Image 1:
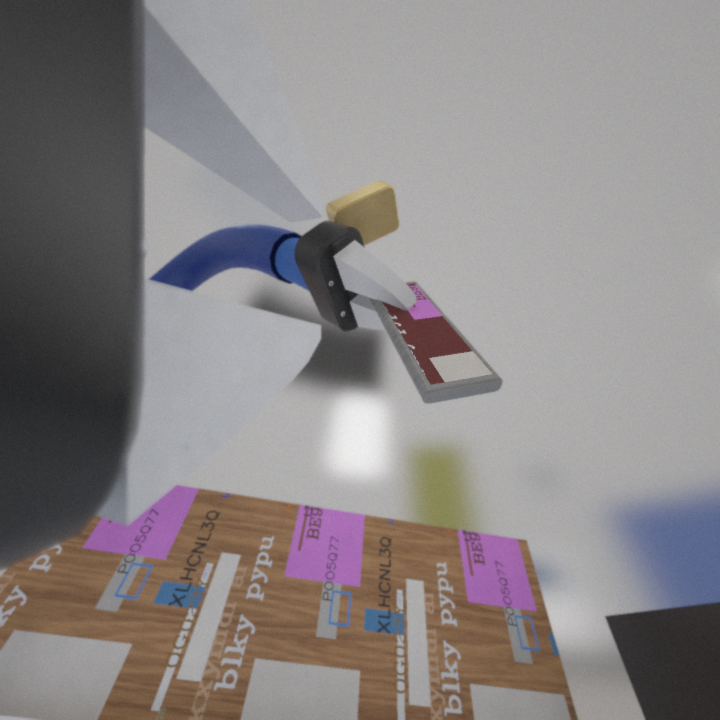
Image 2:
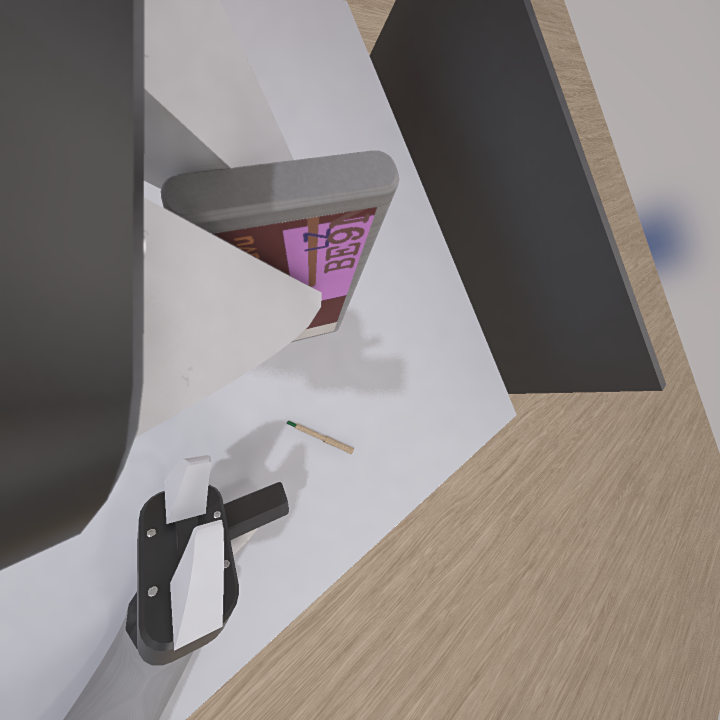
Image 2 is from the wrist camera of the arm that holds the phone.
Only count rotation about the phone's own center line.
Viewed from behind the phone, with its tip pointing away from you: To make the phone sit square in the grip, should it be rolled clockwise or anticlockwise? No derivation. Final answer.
Clockwise
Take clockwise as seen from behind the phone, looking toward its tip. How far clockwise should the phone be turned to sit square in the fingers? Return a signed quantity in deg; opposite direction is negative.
15.5
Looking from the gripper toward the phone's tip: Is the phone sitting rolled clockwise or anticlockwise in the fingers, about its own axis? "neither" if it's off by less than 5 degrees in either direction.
Anticlockwise
